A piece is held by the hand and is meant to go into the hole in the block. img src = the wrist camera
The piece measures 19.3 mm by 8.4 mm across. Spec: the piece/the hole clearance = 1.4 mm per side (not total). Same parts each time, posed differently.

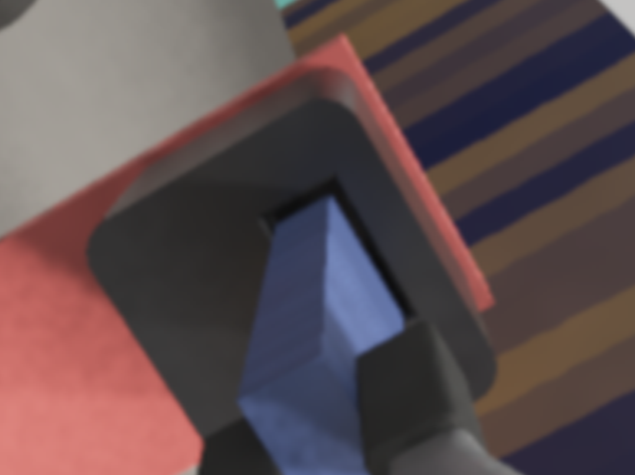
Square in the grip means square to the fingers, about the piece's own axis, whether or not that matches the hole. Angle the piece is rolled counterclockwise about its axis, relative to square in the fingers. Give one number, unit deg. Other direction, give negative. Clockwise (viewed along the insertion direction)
0
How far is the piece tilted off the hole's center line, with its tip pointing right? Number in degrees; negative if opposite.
0
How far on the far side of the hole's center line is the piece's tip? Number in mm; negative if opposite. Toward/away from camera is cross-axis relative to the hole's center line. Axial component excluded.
-0.1
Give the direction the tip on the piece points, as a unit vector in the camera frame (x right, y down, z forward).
[0.03, -0.27, 0.96]
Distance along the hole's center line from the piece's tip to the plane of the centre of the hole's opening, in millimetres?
2.2 mm

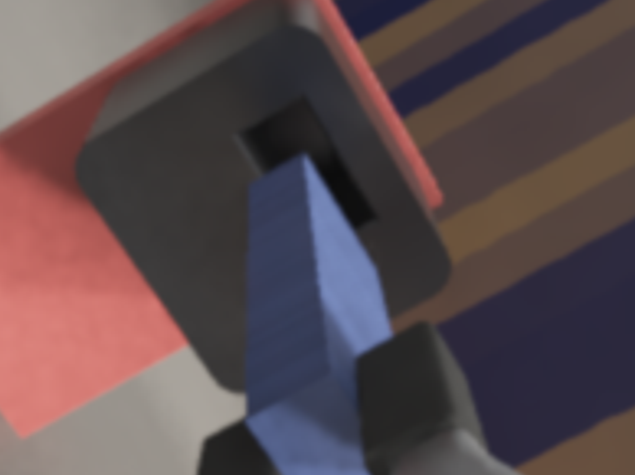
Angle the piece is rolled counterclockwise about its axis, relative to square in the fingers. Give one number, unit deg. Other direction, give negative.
0
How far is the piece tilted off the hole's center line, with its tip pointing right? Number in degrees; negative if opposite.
0
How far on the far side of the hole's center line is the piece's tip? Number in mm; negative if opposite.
+0.1
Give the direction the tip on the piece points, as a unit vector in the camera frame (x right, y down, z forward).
[-0.03, -0.38, 0.92]
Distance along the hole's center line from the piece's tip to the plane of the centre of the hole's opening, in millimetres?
21.7 mm

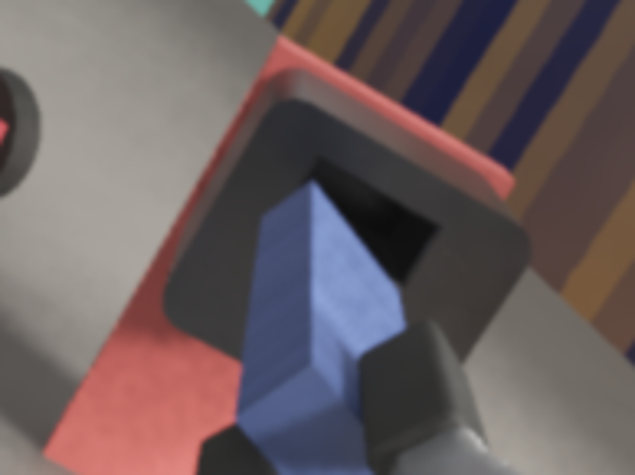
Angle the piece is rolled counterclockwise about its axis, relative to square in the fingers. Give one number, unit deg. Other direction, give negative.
+6
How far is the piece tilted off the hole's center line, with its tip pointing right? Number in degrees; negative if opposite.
+1
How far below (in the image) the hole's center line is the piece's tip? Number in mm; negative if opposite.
-3.1
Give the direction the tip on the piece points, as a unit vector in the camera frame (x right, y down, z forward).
[0.01, -0.31, 0.95]
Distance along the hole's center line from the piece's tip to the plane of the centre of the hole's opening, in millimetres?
Can't tell exactly from nearly end-on: about 14 to 34 mm. A side view would help.

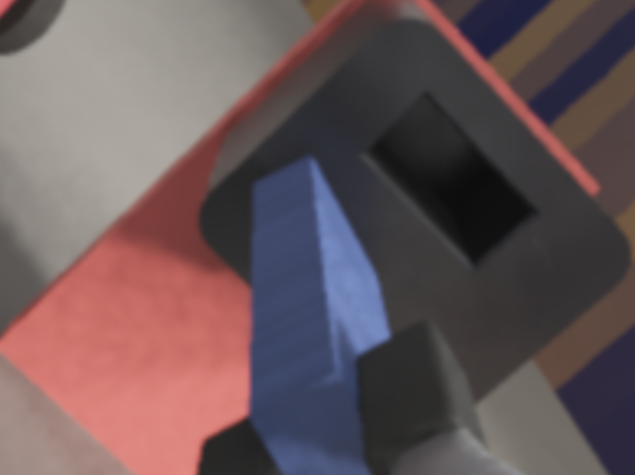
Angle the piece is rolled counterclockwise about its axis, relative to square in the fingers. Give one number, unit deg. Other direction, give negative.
-3
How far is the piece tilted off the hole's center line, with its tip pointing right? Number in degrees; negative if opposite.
-1
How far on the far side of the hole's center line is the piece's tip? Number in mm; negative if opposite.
+1.3
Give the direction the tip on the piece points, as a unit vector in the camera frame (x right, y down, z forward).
[-0.03, -0.37, 0.93]
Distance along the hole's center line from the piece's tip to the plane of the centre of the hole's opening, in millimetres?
3.3 mm

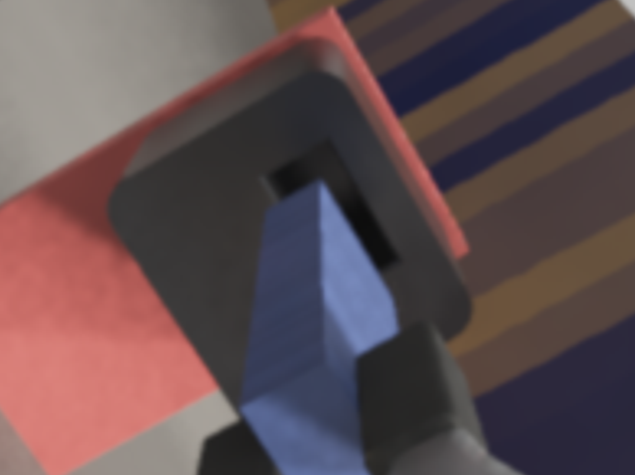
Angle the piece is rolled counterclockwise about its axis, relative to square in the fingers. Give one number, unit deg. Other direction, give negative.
0
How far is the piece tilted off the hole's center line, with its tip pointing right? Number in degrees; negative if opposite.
0
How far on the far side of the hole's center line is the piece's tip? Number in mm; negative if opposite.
-2.1
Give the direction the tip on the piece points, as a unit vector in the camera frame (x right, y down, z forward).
[0.01, -0.31, 0.95]
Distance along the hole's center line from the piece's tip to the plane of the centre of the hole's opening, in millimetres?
24.8 mm

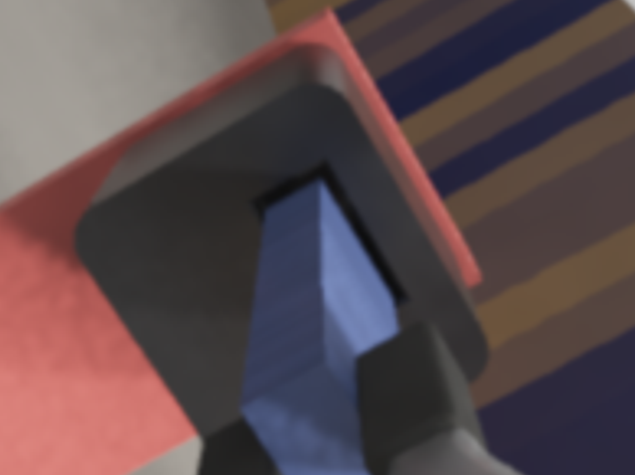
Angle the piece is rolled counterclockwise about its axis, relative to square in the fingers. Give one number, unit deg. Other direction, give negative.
0
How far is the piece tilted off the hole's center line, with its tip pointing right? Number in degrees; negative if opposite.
0
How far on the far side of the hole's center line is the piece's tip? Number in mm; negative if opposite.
0.0
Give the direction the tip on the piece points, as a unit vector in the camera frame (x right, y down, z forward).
[0.01, -0.31, 0.95]
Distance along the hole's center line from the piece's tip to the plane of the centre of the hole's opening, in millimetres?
1.0 mm

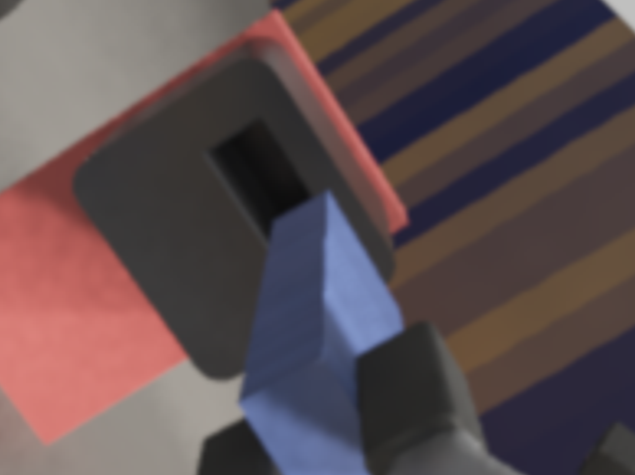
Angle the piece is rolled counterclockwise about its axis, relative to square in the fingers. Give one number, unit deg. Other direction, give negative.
0
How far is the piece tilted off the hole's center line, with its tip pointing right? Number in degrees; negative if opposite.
0
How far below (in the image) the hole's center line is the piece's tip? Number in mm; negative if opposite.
-1.1
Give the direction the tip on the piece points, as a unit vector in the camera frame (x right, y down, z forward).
[0.03, -0.28, 0.96]
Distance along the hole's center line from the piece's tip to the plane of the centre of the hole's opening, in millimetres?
Can't tell exactly from nearly end-on: about 37 to 60 mm. A side view would help.

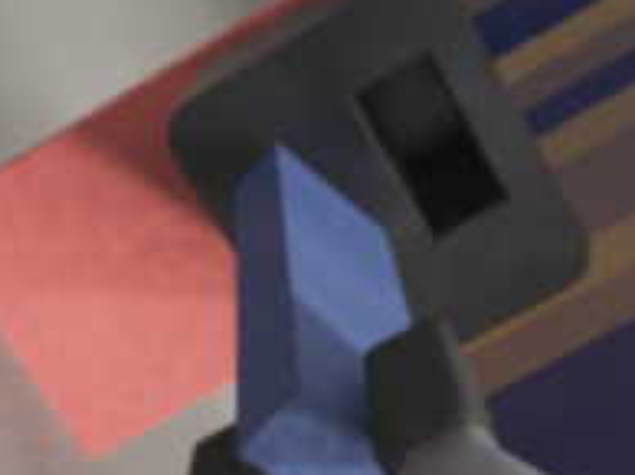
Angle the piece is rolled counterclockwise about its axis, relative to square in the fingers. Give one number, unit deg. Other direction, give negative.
+18
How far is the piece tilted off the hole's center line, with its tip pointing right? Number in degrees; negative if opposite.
-3
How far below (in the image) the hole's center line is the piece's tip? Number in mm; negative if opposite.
+8.0
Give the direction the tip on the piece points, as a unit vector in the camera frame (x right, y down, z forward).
[-0.05, -0.42, 0.91]
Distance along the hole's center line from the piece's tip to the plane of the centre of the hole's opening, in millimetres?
Can't tell exactly from nearly end-on: about 0 to 6 mm. A side view would help.
